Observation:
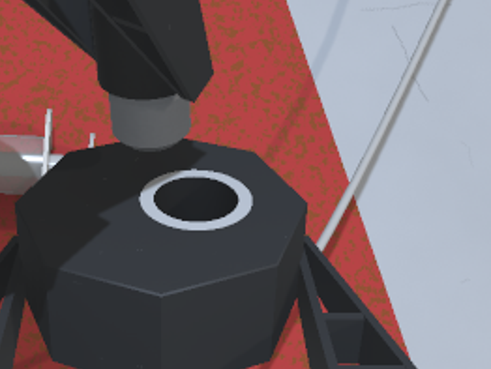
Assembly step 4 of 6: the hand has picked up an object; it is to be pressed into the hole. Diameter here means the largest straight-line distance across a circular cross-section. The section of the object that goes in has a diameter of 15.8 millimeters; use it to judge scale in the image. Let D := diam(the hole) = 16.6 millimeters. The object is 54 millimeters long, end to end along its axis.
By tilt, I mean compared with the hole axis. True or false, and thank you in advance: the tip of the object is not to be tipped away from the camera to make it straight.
True

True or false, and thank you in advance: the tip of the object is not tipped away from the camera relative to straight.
False

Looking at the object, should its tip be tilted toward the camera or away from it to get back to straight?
toward

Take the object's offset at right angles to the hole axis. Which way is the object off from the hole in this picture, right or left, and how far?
Left, 8.8 mm

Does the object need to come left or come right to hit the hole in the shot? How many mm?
Right, 8.8 mm

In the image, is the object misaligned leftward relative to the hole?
Yes

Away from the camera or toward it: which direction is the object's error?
Away from the camera.

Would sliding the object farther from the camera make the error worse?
Yes

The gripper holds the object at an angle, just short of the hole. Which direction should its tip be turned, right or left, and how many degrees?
Left, 3 degrees

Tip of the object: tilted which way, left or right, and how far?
3° to the right

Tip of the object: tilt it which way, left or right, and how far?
3° to the left
